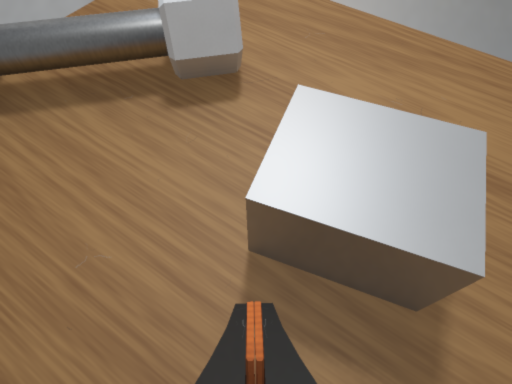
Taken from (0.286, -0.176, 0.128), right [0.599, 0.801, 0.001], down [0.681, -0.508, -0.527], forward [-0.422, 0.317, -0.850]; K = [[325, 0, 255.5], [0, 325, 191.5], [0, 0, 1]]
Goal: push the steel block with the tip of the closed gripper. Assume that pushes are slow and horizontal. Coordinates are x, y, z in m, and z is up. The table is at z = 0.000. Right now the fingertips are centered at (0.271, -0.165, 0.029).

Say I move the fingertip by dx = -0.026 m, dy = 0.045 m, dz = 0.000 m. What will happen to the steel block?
It slides, and turns clockwise by about 25° (seen from above).
